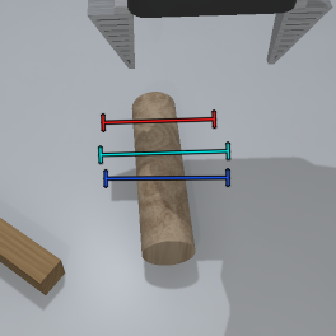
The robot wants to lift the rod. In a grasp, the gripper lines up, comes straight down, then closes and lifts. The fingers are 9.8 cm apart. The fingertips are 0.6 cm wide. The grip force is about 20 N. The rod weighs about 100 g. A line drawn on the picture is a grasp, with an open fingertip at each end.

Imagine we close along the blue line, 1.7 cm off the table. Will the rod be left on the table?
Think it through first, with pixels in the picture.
Open fingertips: (105, 178) and (227, 177)
Way in: clear.
The fingers overlap it by 2.1 cm from their tips.
Width at the pads: 3.8 cm
Once gripped, the pads press on it head-on.
Weight: about 100 g
Center of mass: (160, 172), 0.4 cm horizontally from the middle of where it's gripped
The pads can hold that.
Answer: No
